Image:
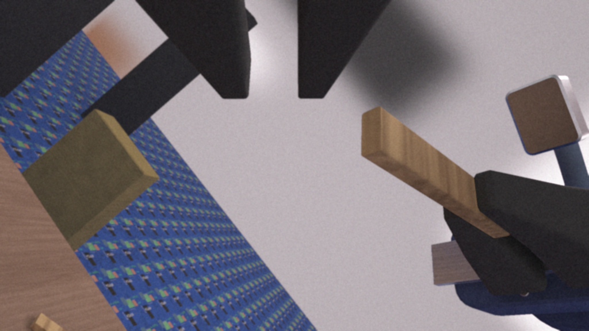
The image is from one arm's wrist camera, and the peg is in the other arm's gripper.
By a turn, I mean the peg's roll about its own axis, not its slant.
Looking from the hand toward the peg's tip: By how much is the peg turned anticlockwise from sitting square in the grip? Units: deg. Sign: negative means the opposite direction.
0
